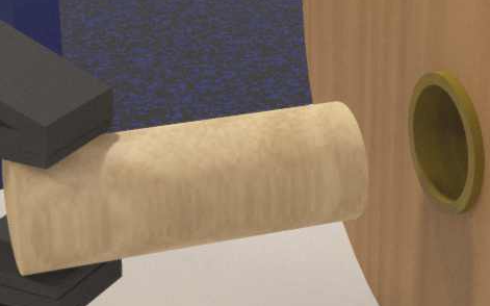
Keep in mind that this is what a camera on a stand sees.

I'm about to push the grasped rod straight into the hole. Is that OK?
Yes. It's lined up and straight, so slide it straight in.

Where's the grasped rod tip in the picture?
[344, 160]

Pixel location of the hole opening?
[439, 143]

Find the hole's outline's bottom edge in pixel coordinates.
[449, 203]

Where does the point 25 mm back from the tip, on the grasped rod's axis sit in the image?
[200, 182]

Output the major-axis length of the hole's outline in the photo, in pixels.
120

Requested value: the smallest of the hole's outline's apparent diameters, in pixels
52

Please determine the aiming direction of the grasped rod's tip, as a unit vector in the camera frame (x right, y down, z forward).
[0.95, -0.13, 0.30]

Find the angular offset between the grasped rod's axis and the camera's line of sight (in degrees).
69

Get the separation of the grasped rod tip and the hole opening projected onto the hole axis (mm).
17.7

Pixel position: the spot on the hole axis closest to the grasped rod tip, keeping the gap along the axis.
[343, 158]

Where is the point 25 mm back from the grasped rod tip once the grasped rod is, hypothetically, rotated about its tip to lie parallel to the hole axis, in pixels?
[201, 182]

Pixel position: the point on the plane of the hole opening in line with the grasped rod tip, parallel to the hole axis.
[440, 145]
